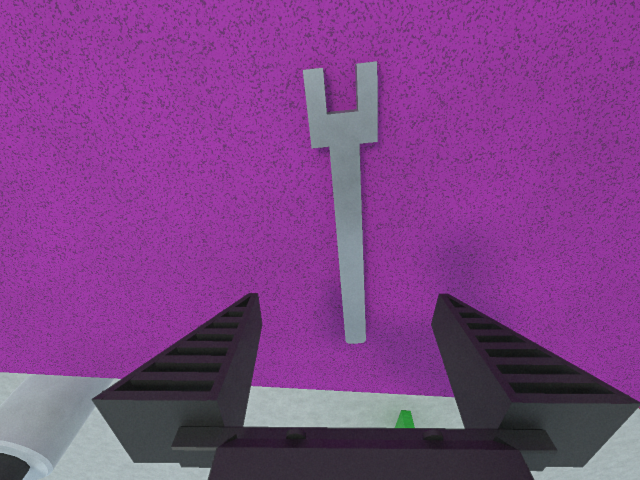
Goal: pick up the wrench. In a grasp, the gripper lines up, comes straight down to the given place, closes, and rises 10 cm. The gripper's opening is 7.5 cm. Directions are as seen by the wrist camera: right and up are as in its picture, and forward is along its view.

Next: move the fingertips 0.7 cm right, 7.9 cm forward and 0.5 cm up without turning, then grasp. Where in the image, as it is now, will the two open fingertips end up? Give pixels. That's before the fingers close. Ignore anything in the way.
(293, 275) and (400, 276)

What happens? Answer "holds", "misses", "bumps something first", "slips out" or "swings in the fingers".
holds

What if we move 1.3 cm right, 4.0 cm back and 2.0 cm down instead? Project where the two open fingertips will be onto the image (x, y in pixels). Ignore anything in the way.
(277, 406) and (532, 408)

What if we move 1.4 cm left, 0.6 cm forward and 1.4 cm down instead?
(232, 337) and (398, 338)
